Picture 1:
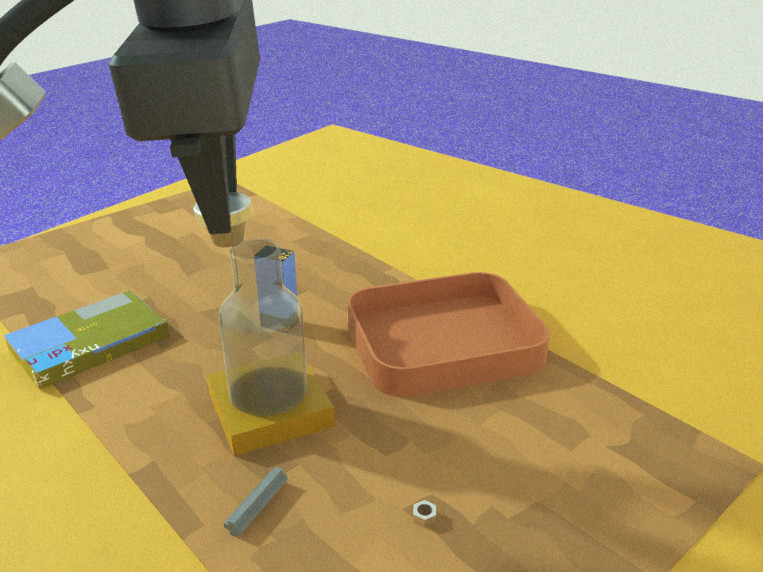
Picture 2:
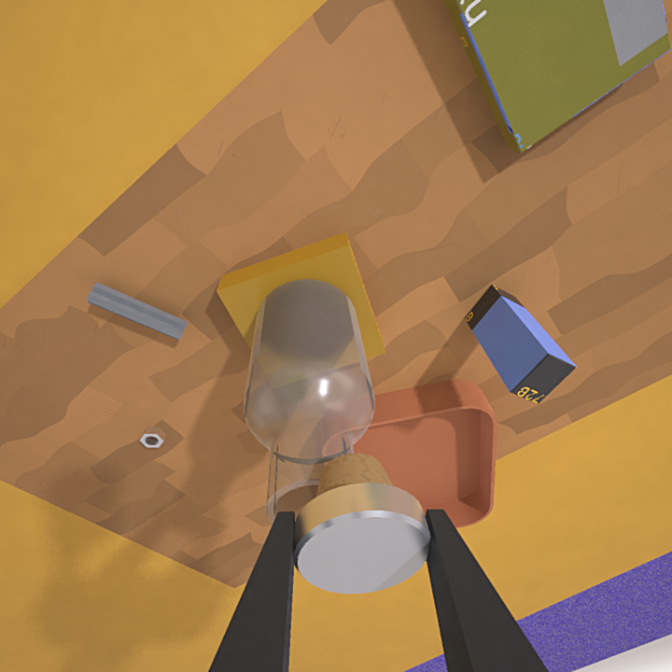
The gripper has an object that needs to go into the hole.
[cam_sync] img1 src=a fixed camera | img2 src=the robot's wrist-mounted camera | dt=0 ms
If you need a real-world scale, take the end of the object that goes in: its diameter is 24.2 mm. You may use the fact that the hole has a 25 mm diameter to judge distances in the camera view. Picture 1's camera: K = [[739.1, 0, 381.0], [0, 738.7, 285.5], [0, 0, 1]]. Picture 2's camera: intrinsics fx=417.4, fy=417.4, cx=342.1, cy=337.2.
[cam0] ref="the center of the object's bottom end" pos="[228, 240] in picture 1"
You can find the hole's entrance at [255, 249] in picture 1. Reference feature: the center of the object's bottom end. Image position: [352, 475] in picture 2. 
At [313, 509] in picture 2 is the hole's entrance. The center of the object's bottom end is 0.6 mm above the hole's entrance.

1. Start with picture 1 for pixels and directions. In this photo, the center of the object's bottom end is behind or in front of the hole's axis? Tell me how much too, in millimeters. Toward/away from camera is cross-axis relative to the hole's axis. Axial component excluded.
behind, 14 mm
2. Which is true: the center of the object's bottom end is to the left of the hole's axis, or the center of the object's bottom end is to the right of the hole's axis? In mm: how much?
left, 15 mm
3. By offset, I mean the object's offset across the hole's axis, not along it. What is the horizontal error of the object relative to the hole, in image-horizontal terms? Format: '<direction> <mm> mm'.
left 15 mm
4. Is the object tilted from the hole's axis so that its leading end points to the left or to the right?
right
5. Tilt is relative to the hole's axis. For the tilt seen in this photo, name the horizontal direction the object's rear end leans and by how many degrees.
Left, 3°
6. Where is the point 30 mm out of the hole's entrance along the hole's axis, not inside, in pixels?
[250, 203]
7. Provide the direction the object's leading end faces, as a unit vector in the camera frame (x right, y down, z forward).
[0.05, 0.86, 0.51]
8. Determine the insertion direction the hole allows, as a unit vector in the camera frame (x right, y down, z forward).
[0.00, 0.86, 0.51]
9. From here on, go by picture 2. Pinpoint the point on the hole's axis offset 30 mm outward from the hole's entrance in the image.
[317, 615]
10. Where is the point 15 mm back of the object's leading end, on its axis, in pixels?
[358, 521]
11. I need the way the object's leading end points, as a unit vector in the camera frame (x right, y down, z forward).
[-0.09, -0.53, 0.85]
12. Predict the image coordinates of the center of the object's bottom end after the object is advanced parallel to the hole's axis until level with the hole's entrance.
[352, 473]
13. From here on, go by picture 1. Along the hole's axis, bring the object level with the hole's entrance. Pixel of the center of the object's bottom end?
[228, 241]
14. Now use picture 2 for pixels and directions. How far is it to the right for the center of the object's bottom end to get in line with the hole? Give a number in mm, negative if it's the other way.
-12
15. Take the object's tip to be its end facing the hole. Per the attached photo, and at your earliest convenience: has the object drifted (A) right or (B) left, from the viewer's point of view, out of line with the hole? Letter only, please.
A
